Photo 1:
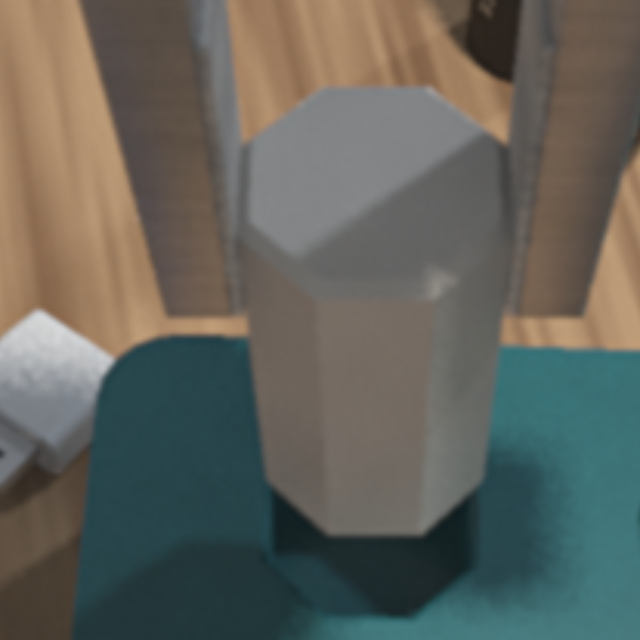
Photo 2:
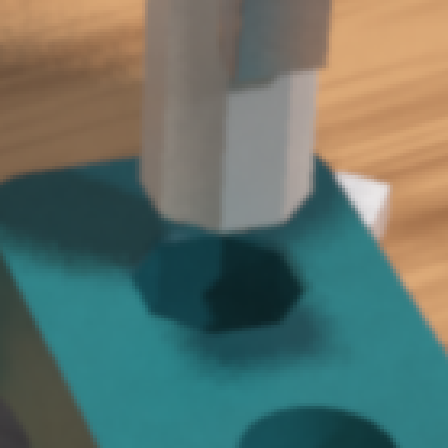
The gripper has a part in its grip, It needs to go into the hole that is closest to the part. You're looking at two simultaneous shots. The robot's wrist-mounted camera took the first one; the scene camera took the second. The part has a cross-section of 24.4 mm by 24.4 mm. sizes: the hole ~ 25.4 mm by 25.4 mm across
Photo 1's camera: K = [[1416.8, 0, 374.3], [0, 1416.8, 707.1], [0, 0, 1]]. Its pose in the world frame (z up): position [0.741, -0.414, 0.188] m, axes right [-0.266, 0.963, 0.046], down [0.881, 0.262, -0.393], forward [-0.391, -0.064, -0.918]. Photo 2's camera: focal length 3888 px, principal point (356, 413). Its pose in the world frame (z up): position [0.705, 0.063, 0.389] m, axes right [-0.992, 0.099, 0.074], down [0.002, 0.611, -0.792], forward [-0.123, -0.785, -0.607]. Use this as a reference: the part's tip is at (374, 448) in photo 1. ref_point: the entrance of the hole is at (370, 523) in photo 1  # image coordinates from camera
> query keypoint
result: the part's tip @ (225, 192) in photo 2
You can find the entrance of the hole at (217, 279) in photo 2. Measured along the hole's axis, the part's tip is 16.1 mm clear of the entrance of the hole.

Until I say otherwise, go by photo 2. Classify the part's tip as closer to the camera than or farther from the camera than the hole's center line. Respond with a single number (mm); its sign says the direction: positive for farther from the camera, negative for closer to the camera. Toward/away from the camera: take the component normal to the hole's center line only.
0.4

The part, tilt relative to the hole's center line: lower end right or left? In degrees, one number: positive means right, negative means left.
1
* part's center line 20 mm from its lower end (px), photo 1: (374, 339)
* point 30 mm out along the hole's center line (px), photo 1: (382, 378)
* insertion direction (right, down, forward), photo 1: [-0.05, 0.39, 0.92]
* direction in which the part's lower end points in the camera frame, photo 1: [0.00, 0.39, 0.92]
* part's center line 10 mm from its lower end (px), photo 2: (227, 137)
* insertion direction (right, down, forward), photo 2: [-0.07, 0.79, 0.61]
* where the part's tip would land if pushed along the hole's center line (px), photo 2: (219, 277)
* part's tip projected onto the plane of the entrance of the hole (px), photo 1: (368, 520)
